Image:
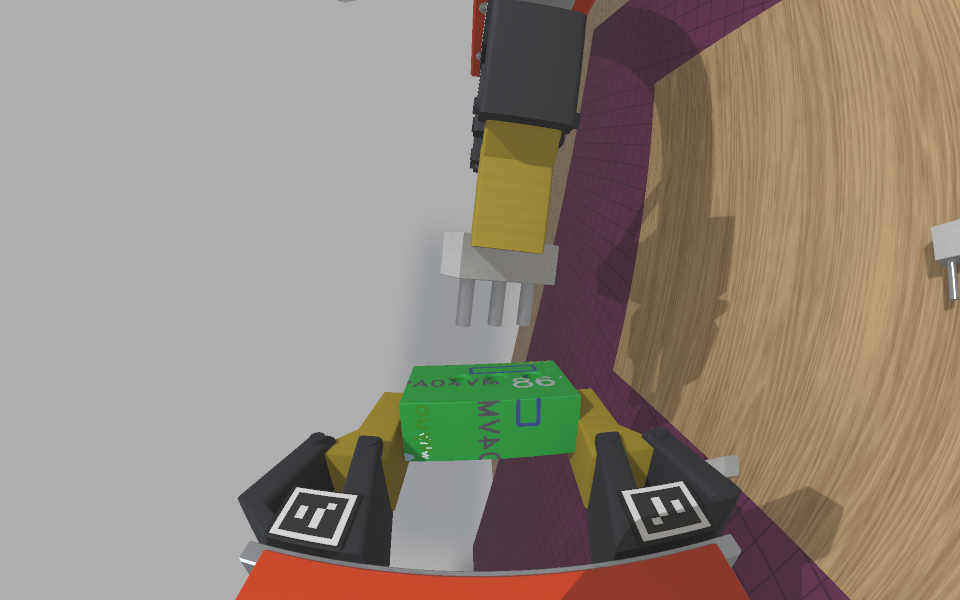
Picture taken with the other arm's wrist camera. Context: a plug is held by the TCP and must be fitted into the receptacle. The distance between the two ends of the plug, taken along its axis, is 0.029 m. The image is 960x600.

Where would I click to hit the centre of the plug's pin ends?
(494, 325)
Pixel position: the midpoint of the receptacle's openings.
(496, 376)
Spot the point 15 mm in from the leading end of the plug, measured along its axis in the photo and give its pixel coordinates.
(499, 280)
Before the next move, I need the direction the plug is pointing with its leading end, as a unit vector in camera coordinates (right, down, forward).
[-0.11, 0.99, 0.12]
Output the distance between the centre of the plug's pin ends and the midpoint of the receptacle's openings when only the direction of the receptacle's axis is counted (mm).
16.7
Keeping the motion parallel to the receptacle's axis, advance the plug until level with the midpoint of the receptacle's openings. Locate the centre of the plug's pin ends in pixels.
(495, 372)
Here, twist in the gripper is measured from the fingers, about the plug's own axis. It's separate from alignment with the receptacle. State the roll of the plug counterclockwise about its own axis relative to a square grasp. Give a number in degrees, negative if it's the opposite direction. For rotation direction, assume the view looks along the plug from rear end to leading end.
28.4
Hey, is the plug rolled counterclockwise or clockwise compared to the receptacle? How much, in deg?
27.9° counterclockwise
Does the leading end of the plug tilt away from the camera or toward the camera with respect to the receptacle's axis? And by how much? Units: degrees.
1.2° toward
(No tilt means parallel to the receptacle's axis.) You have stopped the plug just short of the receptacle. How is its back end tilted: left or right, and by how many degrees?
Right, 7.6°
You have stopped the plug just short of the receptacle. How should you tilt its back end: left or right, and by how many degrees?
Left, 7.6°
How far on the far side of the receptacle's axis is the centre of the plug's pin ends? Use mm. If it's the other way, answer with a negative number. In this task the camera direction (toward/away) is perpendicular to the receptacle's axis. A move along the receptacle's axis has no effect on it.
4.6
